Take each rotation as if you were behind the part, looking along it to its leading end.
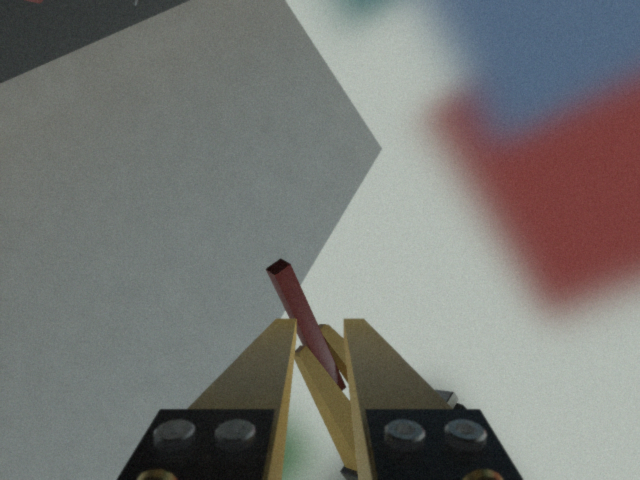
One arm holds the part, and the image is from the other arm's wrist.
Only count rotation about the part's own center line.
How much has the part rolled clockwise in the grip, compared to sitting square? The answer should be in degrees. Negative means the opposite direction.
-13
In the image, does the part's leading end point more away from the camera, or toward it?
toward
